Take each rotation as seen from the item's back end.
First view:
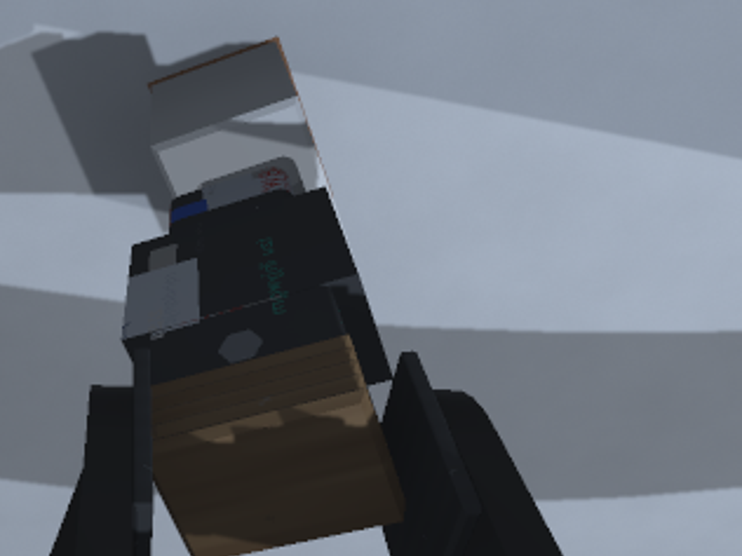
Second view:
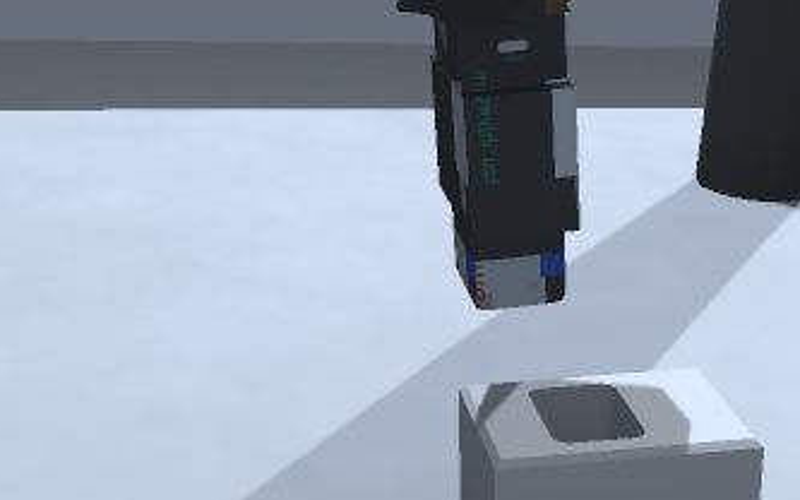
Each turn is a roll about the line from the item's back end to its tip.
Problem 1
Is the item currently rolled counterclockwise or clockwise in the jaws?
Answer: Counterclockwise
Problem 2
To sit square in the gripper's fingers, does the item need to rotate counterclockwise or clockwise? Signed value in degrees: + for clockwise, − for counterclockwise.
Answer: 22
